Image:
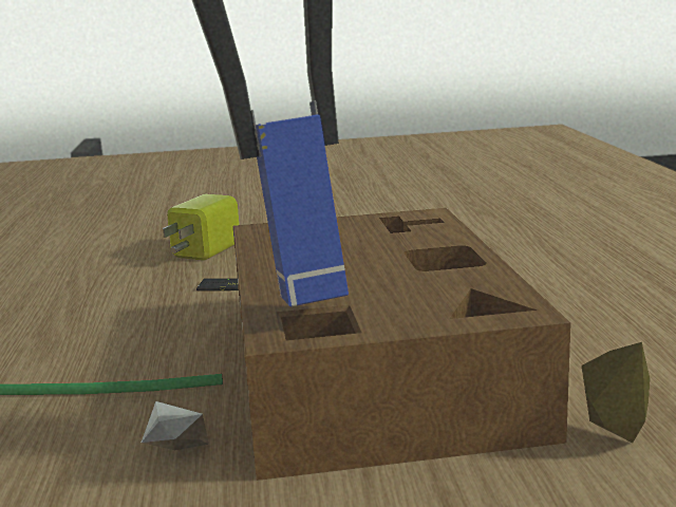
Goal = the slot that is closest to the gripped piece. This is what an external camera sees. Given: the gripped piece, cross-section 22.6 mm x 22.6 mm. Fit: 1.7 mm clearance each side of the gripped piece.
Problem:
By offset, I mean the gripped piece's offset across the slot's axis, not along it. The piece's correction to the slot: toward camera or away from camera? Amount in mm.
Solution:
Toward camera, 3.3 mm.
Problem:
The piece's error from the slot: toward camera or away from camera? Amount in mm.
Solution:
Away from camera, 3.3 mm.
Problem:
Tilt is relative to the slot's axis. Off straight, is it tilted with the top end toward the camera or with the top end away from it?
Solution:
Top away
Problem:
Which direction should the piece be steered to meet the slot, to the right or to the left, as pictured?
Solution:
It should be steered to the right.
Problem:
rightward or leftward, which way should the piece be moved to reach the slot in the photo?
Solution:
rightward
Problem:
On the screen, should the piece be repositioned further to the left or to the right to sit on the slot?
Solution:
It should be repositioned further to the right.
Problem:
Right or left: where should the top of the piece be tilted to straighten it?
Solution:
right
